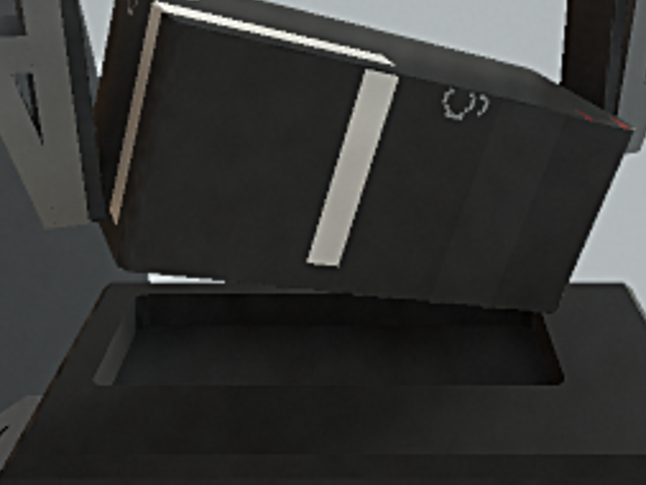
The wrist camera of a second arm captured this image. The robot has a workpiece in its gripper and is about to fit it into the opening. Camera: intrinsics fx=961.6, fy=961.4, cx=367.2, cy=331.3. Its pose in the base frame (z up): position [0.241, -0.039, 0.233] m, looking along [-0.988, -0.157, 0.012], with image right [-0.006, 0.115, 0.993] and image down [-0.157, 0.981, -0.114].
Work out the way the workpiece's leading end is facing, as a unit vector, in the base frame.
[-0.54, 0.75, -0.39]

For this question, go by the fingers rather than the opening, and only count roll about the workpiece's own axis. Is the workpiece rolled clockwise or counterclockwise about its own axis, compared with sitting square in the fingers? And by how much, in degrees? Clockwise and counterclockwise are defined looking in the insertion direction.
Counterclockwise, 1°

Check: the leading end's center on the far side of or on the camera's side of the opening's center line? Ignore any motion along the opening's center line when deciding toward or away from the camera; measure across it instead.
Camera's side

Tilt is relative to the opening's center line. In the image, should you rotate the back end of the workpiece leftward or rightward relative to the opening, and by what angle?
Leftward, 17°

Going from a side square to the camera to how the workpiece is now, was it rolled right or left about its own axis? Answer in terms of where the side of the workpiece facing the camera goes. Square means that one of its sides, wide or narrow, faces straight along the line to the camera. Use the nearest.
Right

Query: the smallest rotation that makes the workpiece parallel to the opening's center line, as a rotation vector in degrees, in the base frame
[14, 11, 1]

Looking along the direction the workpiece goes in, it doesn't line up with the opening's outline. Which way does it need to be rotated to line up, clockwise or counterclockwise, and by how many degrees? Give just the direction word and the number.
clockwise 24

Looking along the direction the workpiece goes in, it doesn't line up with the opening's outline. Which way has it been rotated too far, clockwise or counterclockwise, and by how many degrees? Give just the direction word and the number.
counterclockwise 24

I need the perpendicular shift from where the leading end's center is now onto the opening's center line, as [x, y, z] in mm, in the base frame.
[-1.9, -1.4, 0.3]

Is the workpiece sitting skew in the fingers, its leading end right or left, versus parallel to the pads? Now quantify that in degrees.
Left, 17°

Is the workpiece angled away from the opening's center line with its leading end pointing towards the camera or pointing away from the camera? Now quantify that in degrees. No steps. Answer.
Towards, 1°

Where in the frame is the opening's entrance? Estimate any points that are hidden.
x=332, y=335

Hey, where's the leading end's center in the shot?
x=327, y=249

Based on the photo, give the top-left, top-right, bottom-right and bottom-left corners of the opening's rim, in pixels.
x=135, y=294, x=535, y=294, x=567, y=386, x=89, y=386

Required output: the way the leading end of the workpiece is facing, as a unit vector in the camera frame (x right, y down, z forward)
[-0.30, 0.86, 0.41]

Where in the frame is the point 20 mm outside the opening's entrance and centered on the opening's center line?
x=328, y=157

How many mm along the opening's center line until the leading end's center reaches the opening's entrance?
11.2 mm

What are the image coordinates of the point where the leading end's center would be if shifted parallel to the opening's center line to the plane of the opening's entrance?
x=329, y=346
